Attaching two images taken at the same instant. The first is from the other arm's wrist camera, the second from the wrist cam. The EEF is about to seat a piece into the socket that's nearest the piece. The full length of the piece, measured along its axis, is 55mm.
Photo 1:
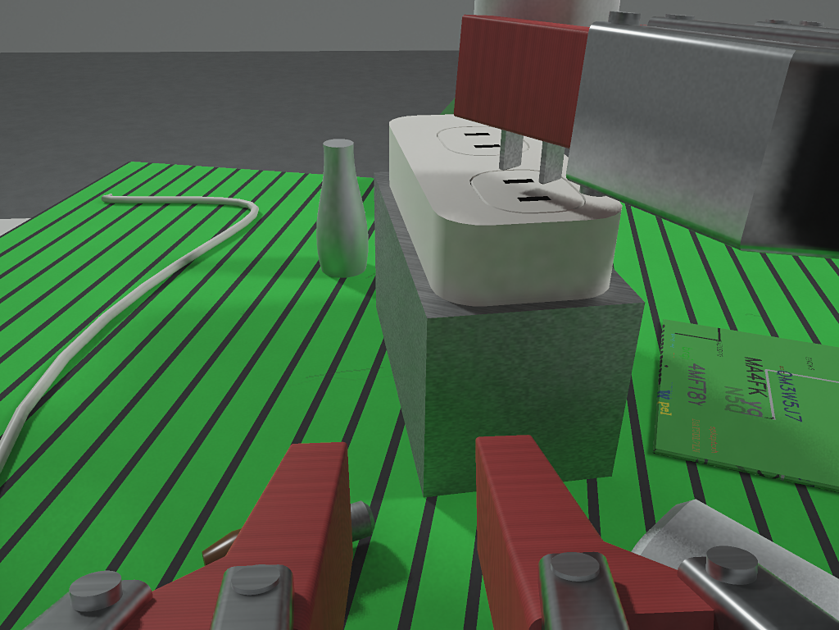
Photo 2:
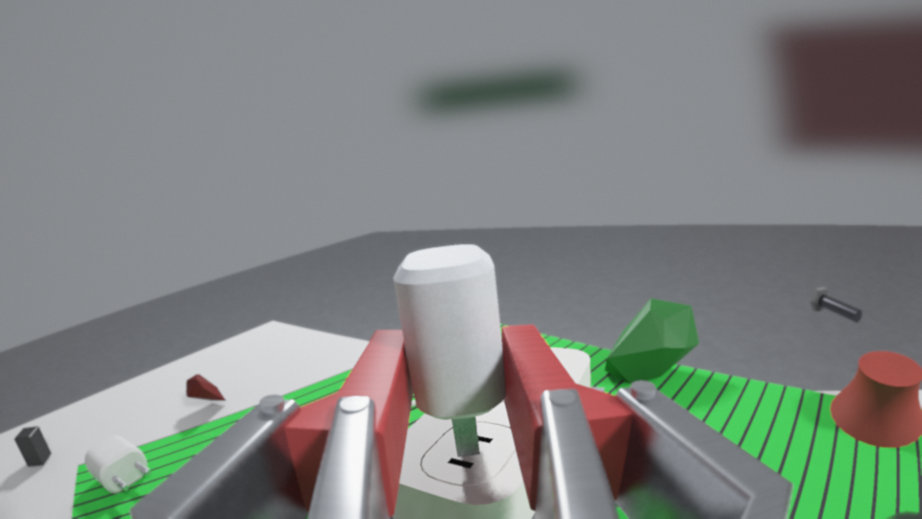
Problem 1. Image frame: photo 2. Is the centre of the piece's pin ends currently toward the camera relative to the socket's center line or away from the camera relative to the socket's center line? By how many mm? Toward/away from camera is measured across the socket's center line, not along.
1.0 mm toward

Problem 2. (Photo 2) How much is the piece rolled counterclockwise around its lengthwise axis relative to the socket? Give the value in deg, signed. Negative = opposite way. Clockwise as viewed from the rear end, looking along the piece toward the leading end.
31

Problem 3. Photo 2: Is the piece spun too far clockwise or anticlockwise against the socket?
anticlockwise

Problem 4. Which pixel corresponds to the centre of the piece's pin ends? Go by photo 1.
[529, 174]

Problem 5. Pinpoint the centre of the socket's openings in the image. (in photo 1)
[526, 189]

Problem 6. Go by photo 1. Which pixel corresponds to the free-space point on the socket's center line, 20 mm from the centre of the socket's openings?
[533, 105]

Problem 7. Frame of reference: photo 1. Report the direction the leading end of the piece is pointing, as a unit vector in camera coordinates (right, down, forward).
[-0.01, 0.87, 0.49]

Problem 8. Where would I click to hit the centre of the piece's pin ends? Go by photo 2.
[467, 441]

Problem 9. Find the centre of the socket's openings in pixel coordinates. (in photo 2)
[471, 450]

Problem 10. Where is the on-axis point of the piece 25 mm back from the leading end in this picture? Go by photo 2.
[457, 366]

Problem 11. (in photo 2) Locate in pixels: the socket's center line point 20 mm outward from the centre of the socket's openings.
[463, 393]

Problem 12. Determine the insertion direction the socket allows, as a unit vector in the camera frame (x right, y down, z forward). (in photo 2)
[0.12, 0.97, 0.20]

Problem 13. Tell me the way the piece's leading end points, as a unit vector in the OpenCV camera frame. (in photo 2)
[0.12, 0.97, 0.20]

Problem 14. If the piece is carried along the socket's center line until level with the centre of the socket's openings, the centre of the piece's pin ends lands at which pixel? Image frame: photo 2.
[469, 452]

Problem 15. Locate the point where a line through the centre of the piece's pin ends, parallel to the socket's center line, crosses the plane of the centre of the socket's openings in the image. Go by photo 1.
[527, 191]
